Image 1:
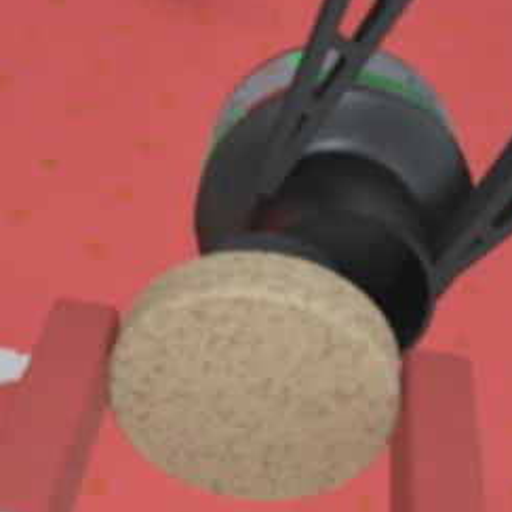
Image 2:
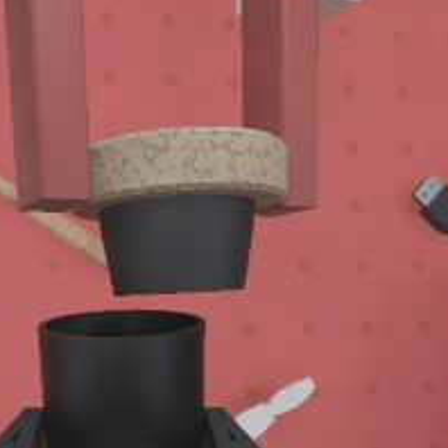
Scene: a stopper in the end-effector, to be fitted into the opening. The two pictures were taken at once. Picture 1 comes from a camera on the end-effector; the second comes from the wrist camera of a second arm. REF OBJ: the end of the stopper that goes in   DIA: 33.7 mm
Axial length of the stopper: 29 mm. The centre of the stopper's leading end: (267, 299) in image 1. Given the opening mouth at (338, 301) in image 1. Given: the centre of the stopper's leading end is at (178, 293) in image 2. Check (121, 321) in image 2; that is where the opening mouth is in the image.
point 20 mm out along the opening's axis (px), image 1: (342, 360)
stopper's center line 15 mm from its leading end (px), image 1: (259, 352)
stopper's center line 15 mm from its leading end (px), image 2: (176, 224)
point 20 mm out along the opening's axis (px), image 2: (118, 228)
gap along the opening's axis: 5.4 mm
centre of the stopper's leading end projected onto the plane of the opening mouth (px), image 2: (178, 316)
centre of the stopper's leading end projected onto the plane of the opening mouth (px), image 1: (268, 285)
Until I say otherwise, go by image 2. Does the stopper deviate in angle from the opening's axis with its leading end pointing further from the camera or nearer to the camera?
nearer
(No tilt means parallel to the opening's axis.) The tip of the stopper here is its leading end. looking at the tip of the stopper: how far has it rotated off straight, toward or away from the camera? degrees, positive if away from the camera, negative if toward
-8°
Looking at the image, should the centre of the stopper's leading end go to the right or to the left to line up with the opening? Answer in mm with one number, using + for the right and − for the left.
-12.8
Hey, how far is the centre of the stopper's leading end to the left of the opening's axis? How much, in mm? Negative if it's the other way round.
-12.8
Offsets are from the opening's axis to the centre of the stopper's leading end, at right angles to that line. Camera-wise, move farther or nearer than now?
Nearer
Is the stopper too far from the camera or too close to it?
Too far from the camera, by 5.3 mm.
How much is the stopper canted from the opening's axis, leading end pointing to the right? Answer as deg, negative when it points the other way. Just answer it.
1
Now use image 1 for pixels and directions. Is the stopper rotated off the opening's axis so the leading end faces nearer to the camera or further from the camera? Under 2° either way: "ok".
nearer
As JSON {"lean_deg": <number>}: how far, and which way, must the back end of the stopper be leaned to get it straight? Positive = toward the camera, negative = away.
{"lean_deg": 7}
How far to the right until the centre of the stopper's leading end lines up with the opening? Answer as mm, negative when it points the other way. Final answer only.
13.3
